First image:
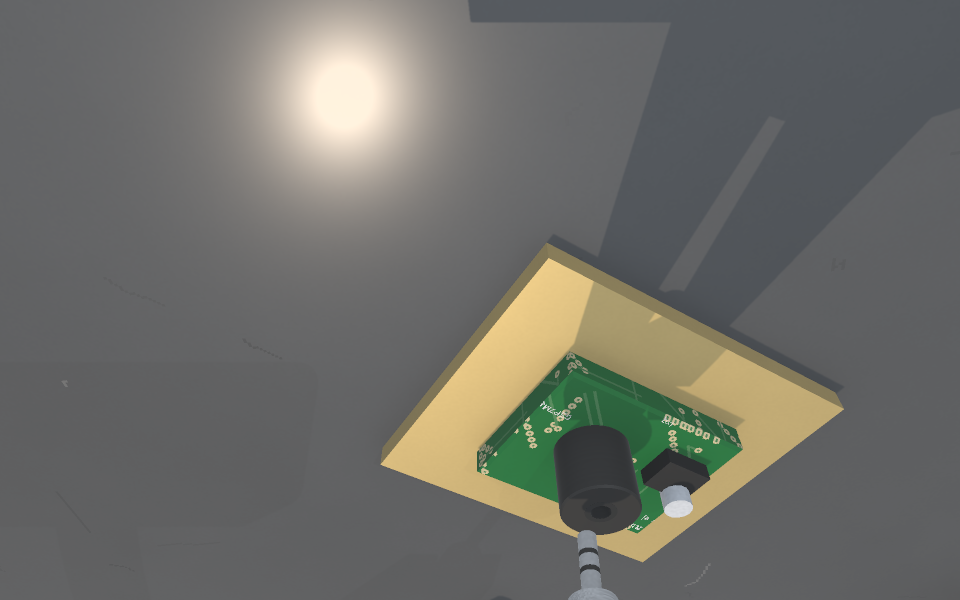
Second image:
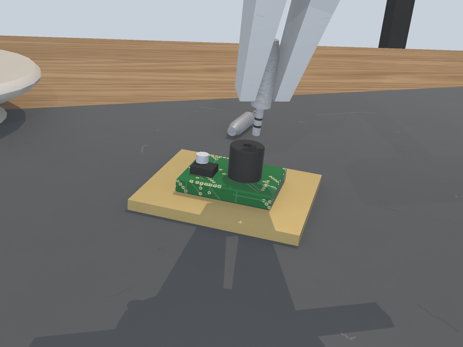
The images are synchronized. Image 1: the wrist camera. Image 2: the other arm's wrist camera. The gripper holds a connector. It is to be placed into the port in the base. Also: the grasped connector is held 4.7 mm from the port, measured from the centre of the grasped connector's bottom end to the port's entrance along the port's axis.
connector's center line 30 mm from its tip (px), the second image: (266, 70)
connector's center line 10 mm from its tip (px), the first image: (591, 581)
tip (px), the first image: (586, 534)
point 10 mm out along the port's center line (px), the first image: (608, 559)
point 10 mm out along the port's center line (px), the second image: (249, 124)
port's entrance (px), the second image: (247, 145)

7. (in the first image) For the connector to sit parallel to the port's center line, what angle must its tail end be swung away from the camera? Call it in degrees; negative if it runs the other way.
+3

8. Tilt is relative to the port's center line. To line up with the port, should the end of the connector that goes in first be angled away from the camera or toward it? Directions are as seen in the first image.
toward
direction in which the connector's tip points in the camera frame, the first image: [0.05, -0.58, 0.82]

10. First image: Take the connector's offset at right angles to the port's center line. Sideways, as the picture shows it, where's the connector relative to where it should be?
Too far left

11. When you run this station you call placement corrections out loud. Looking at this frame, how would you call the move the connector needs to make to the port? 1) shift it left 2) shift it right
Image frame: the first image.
2
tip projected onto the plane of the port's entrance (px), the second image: (254, 145)
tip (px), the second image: (255, 135)
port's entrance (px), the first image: (601, 512)
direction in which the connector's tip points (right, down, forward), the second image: [-0.14, 0.89, 0.43]
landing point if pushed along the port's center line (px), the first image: (583, 512)
